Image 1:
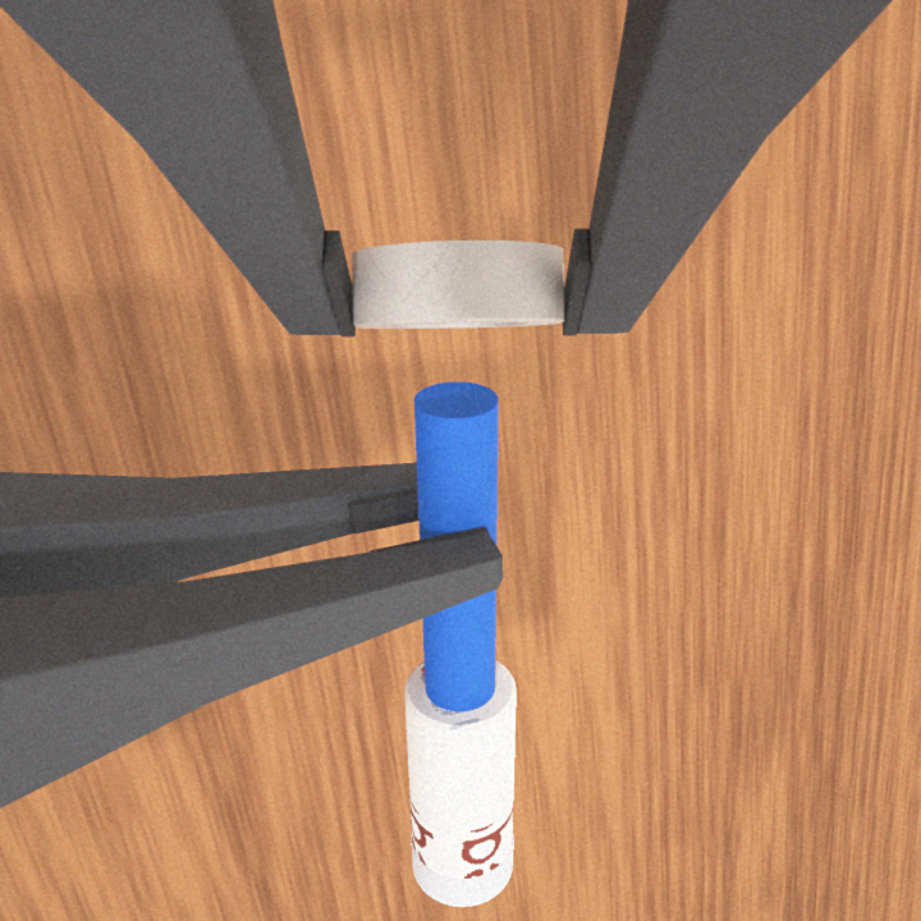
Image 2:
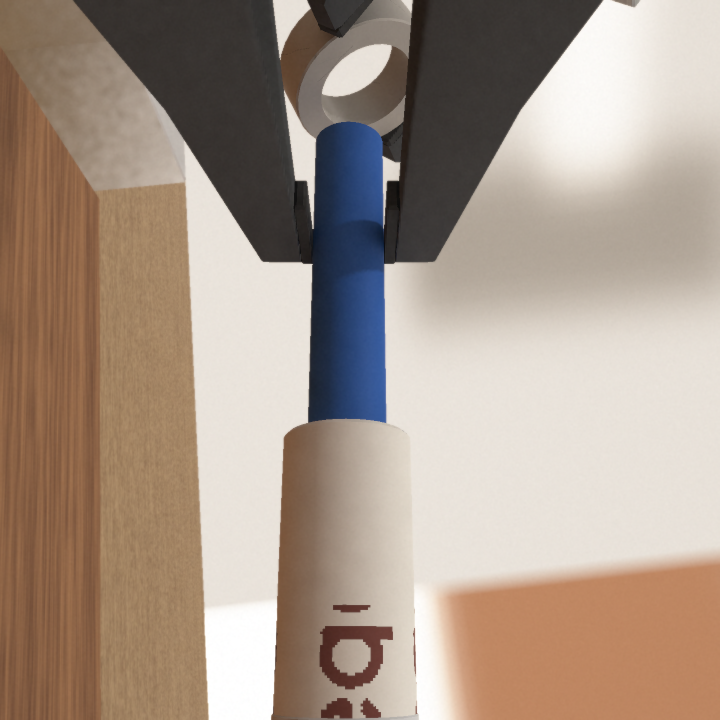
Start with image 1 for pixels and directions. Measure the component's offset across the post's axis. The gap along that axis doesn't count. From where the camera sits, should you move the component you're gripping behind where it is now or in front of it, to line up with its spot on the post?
Behind
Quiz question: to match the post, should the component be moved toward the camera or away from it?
Away from it
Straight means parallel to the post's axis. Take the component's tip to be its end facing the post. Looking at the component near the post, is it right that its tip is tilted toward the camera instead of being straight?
Yes
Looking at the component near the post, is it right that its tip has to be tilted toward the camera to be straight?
No
